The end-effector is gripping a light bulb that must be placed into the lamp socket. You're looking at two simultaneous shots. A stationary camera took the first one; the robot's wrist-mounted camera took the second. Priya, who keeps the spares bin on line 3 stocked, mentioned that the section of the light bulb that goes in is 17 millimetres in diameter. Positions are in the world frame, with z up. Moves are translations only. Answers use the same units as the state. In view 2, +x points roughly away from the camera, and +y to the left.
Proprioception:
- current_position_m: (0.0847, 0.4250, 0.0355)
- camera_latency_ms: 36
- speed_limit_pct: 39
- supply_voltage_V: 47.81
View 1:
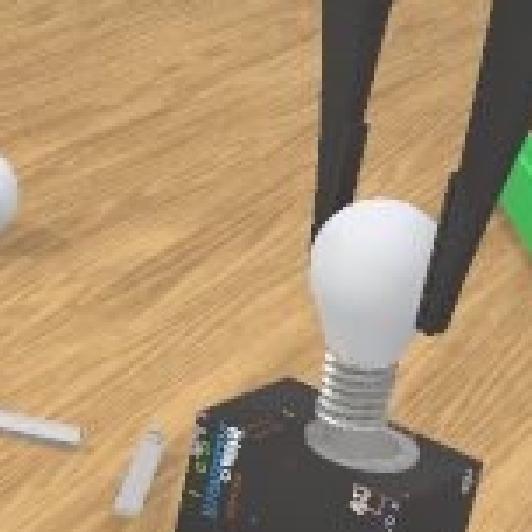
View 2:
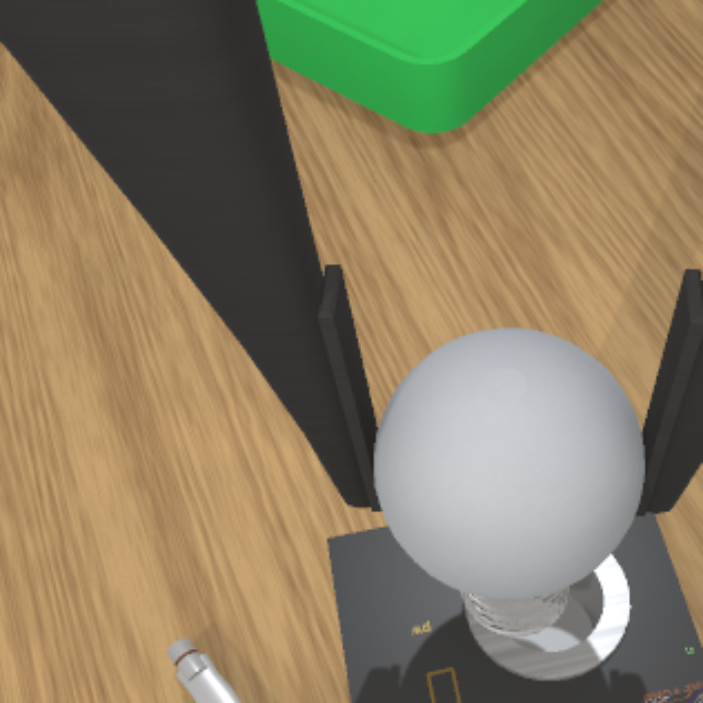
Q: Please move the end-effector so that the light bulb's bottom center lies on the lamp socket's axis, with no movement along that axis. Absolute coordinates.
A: (0.0841, 0.4200, 0.0355)
